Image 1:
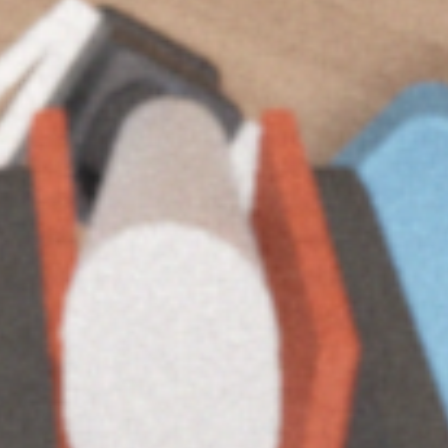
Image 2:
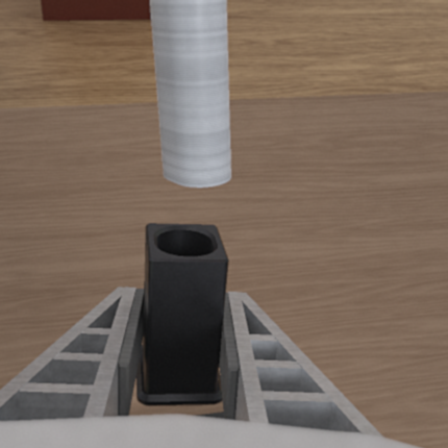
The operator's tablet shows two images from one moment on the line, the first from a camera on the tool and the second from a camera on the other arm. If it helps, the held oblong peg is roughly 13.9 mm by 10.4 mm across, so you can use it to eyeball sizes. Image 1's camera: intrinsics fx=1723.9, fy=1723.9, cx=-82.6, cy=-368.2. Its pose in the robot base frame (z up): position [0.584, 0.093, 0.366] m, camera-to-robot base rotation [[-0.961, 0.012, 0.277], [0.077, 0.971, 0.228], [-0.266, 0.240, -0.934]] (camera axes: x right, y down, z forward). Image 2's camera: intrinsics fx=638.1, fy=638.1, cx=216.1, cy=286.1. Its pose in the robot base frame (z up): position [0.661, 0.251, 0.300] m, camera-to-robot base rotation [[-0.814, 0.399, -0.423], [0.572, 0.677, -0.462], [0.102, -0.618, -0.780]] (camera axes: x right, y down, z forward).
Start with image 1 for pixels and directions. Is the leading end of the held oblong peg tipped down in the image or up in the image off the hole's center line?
Down

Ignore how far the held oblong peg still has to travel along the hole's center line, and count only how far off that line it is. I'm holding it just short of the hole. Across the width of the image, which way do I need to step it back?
To the left.

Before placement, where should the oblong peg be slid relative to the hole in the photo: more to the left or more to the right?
It should be slid more to the left.

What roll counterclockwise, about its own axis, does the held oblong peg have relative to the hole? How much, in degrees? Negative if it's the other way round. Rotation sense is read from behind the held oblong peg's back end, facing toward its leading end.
28.8

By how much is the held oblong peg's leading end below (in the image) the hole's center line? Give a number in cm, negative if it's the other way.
-0.03

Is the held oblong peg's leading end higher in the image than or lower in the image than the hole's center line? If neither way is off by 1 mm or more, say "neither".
neither
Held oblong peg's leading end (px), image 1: (173, 174)
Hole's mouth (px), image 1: (141, 155)
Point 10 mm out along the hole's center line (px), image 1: (150, 173)
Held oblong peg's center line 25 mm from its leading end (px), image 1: (172, 213)
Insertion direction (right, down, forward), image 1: [0.05, 0.13, 0.99]
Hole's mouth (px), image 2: (185, 240)
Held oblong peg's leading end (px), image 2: (196, 175)
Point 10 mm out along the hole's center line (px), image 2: (188, 189)
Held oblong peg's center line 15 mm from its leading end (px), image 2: (192, 91)
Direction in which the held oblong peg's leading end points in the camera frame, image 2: [0.04, 0.89, 0.46]
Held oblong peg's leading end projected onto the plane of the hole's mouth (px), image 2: (192, 238)
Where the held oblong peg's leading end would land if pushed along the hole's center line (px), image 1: (161, 152)
